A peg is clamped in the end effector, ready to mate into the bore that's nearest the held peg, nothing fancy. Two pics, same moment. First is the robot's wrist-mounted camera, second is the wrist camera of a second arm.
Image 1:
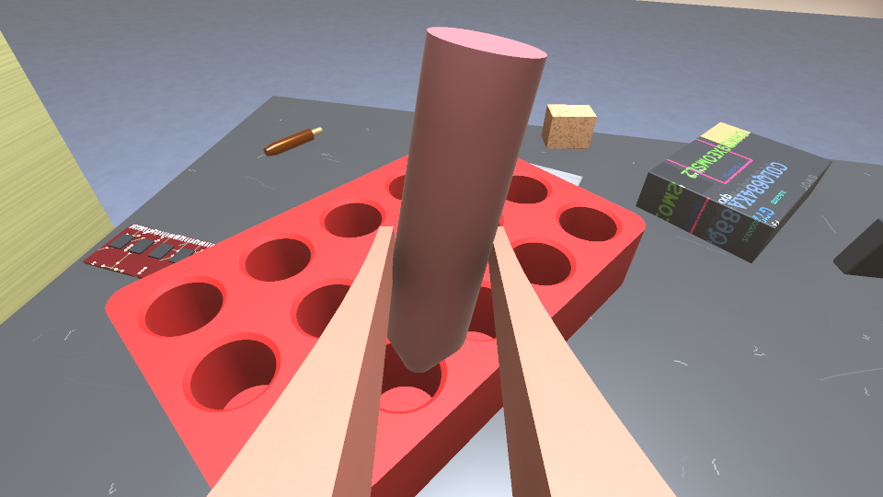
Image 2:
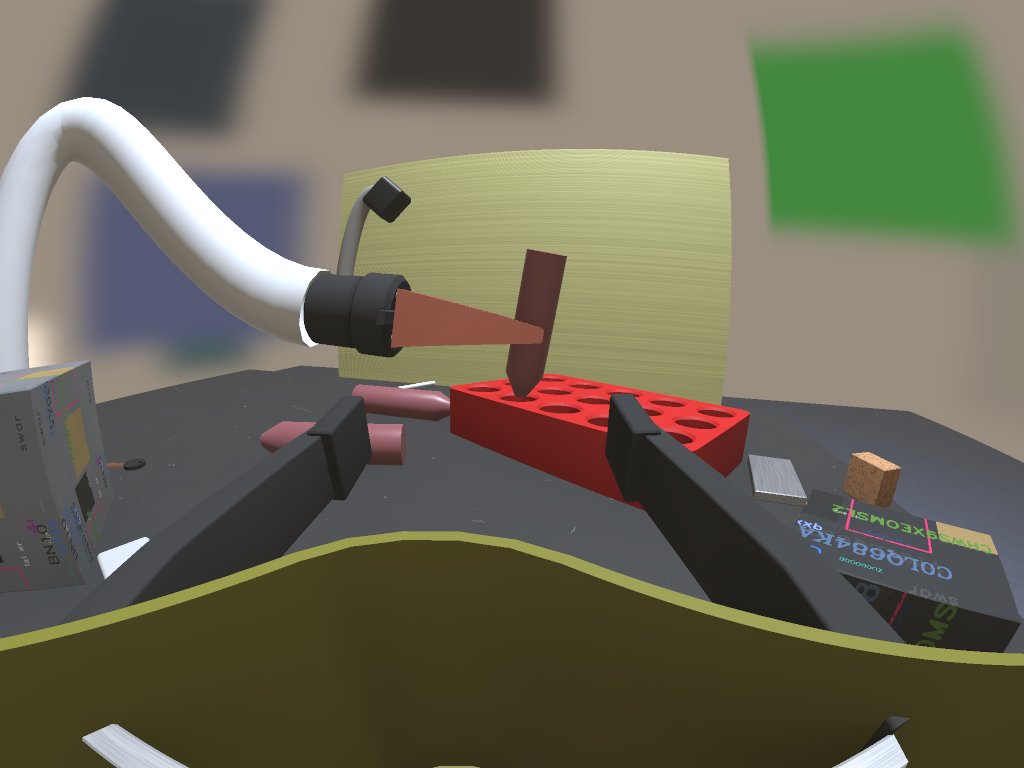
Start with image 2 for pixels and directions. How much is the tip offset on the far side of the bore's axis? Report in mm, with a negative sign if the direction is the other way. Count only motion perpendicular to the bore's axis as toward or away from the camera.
-5.9
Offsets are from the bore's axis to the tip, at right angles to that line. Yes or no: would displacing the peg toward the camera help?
No
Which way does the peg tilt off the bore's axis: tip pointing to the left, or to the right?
left
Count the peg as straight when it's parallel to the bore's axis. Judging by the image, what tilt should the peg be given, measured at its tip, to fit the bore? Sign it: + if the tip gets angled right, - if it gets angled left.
8°
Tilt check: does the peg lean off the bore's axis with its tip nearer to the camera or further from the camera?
further
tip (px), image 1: [417, 362]
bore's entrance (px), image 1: [401, 371]
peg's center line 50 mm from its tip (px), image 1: [442, 248]
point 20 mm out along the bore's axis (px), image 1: [399, 337]
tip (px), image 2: [520, 394]
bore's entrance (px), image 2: [518, 397]
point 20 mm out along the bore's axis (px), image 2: [519, 371]
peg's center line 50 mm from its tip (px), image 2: [532, 331]
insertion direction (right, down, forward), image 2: [-0.03, 0.98, 0.18]
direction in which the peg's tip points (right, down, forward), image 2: [-0.17, 0.93, 0.34]
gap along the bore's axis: 3.2 mm
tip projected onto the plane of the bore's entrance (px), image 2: [520, 398]
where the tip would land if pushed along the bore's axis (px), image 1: [417, 367]
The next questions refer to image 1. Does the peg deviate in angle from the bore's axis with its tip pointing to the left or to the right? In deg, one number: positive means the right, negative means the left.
-10
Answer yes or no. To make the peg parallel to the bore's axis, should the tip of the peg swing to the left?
no
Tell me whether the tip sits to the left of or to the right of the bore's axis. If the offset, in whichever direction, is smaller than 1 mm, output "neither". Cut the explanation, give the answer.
right
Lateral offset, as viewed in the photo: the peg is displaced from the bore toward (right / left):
Right
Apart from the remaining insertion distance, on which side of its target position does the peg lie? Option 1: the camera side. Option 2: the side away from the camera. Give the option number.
2
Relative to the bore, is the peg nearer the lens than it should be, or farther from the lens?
Farther
